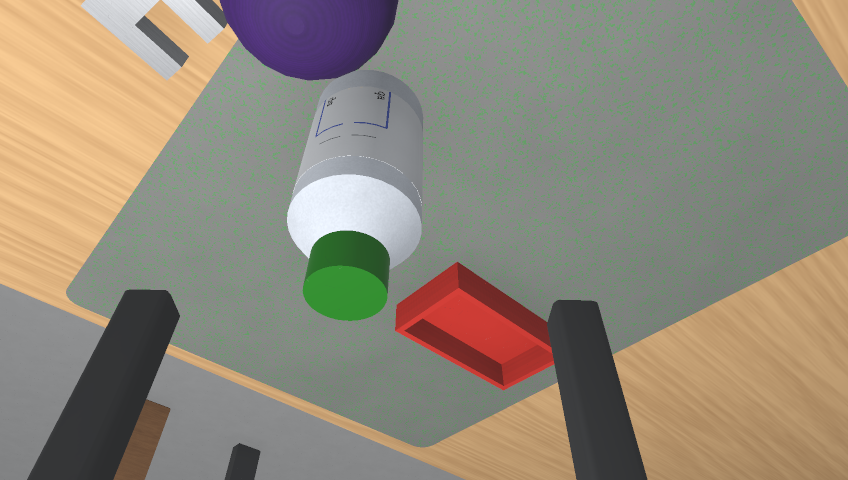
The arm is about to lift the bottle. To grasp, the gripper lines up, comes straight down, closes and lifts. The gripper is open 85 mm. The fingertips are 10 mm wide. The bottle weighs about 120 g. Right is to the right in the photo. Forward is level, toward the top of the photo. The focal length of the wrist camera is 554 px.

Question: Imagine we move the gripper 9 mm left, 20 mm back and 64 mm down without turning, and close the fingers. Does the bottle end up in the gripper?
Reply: No
